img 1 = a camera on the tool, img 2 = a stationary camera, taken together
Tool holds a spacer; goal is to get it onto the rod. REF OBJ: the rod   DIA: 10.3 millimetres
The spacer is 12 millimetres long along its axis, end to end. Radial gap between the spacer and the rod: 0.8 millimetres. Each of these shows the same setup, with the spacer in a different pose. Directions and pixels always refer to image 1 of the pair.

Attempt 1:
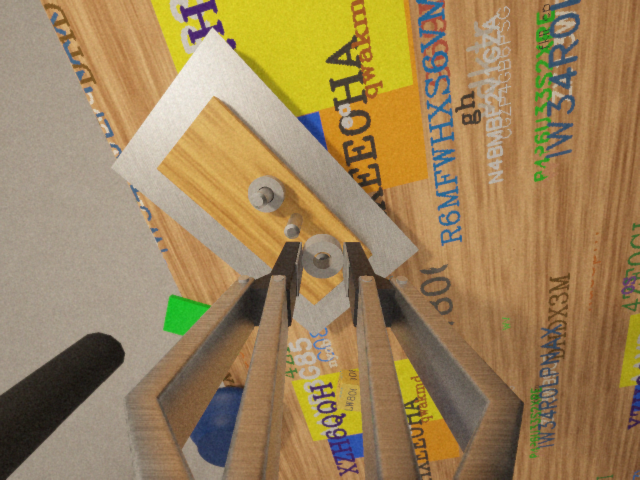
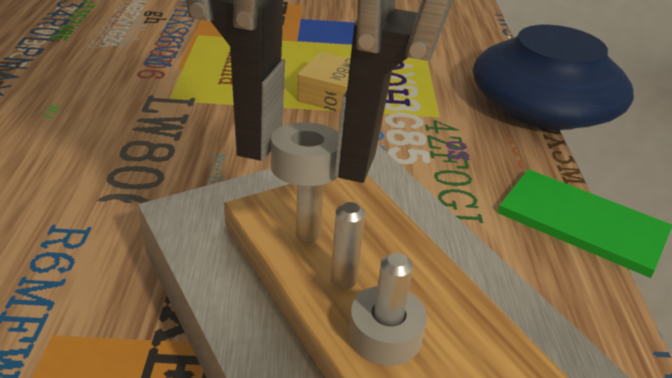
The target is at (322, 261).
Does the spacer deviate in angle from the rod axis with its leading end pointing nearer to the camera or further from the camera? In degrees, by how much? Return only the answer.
Nearer, 5 deg

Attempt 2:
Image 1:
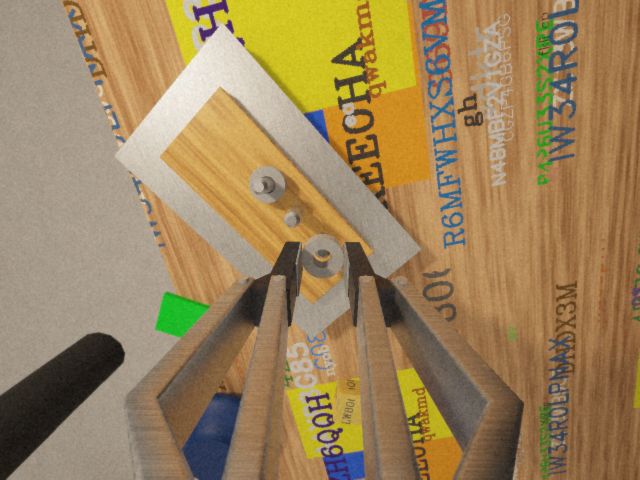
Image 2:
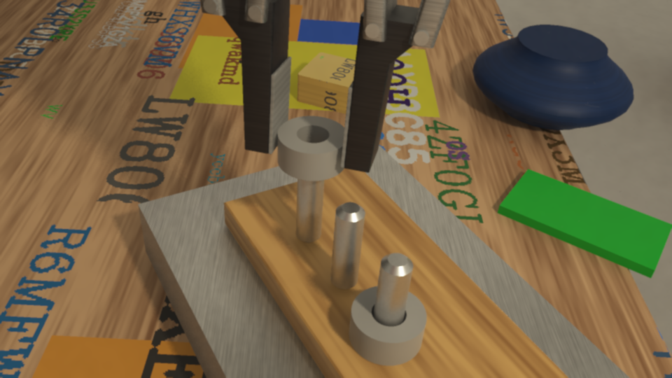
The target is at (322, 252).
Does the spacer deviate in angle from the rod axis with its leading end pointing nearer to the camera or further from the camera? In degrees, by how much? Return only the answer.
0 deg

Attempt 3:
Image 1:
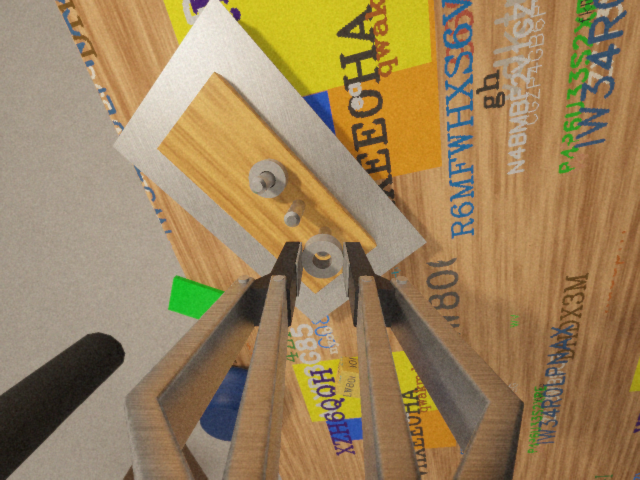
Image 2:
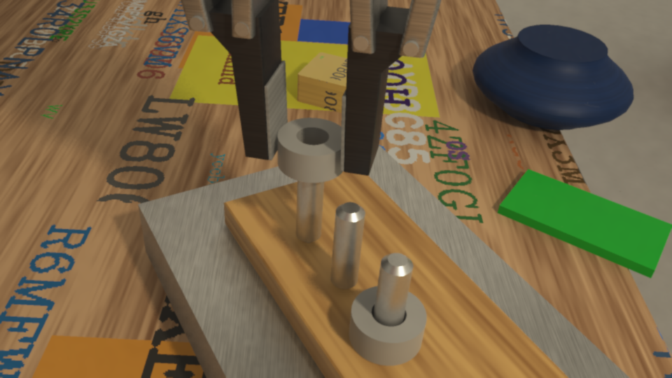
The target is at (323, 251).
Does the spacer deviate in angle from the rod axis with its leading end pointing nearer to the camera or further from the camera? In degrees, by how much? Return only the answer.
0 deg

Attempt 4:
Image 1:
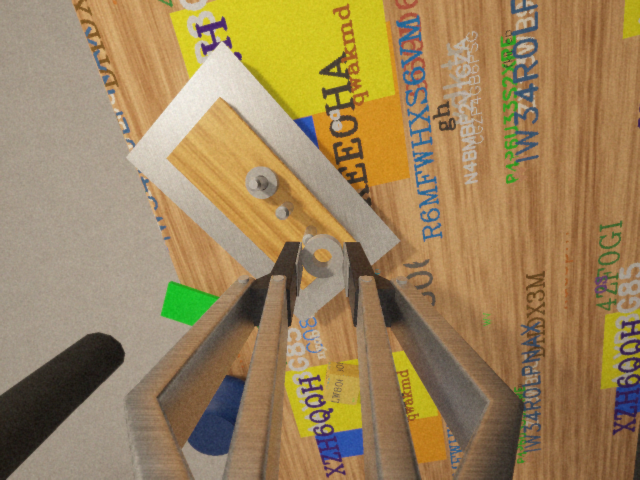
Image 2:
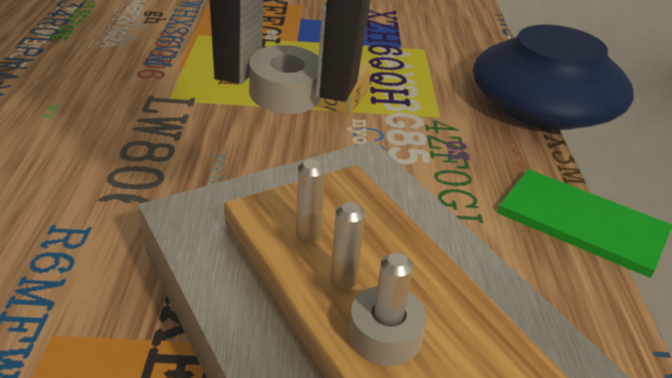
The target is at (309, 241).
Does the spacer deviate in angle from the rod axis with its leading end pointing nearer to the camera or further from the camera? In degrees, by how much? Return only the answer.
Further, 3 deg

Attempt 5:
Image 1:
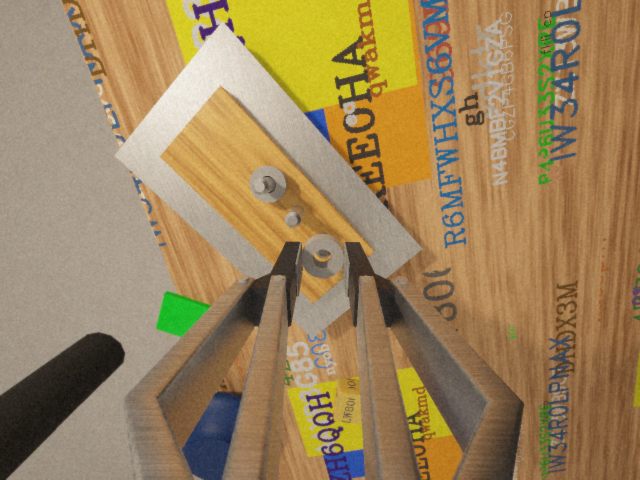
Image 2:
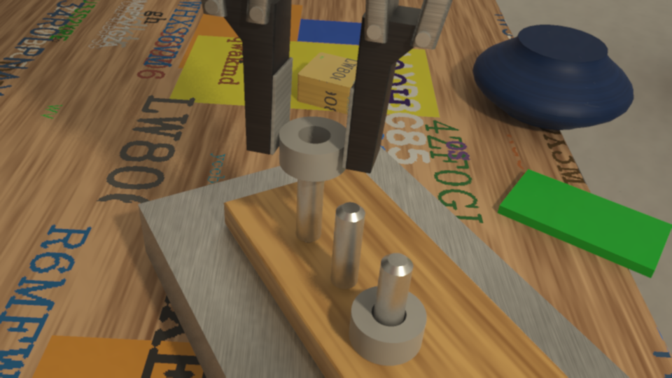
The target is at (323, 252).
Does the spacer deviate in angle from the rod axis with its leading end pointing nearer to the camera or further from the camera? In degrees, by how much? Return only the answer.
0 deg

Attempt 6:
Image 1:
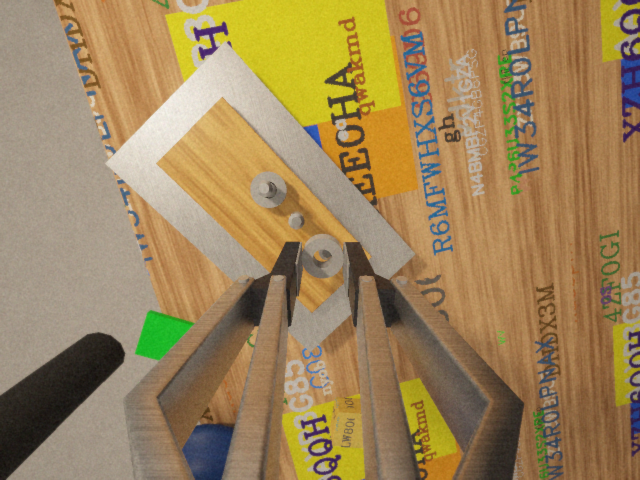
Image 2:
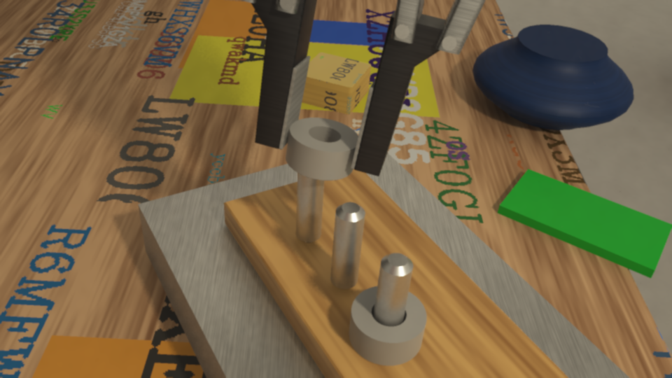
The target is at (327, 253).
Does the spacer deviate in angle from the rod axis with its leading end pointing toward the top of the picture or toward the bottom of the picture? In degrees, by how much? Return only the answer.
Up, 6 deg
